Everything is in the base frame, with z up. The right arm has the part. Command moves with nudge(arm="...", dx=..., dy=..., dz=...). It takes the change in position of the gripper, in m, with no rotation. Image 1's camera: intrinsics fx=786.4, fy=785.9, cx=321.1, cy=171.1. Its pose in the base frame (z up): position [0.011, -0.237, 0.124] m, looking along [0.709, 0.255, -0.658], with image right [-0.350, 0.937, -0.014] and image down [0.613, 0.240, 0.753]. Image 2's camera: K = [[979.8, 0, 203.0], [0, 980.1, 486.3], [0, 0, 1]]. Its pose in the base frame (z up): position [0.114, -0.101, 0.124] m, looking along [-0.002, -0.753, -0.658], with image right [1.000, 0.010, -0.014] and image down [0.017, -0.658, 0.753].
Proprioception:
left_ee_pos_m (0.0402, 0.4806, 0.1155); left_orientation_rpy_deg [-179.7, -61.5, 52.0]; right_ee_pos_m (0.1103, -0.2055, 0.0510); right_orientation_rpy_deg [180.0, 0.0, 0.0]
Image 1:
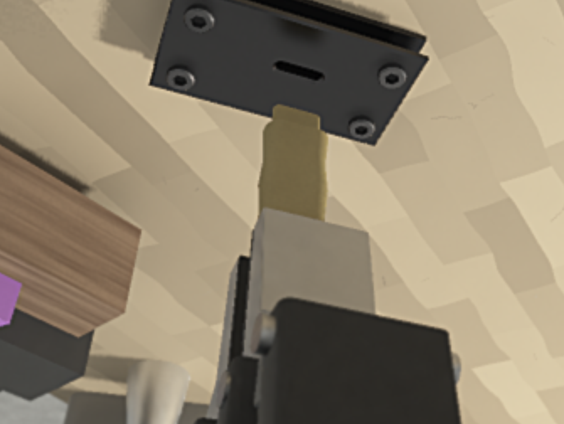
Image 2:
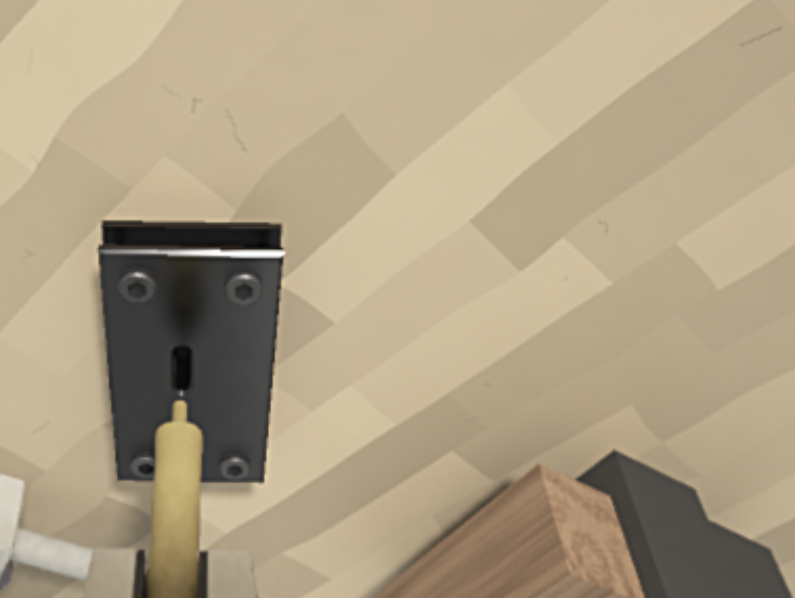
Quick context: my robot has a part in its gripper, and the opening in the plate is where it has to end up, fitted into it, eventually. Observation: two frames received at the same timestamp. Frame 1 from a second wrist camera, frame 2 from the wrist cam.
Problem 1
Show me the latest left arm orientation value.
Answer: [-179.7, -61.5, 52.0]
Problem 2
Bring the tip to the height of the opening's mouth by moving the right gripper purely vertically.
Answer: nudge(arm="right", dx=0.0000, dy=0.0000, dz=-0.0114)
